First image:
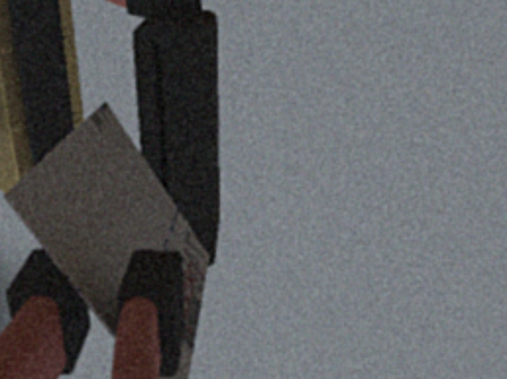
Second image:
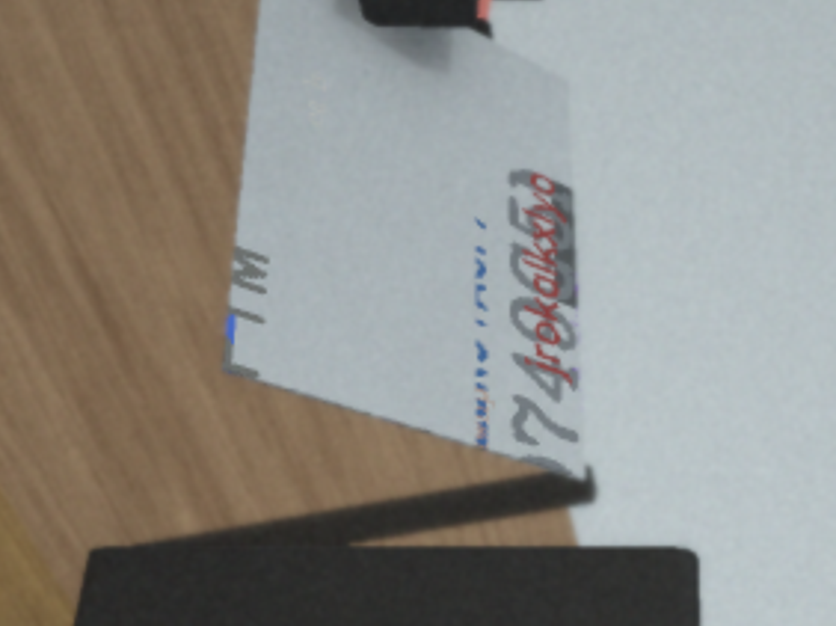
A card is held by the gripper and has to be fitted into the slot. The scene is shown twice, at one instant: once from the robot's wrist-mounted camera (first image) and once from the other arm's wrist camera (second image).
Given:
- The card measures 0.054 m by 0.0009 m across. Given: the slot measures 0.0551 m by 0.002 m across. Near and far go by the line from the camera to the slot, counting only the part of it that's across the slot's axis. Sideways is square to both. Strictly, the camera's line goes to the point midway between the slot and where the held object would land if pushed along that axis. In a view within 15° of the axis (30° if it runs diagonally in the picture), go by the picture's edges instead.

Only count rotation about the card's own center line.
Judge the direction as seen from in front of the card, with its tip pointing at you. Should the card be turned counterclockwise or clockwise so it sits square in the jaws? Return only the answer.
Counterclockwise
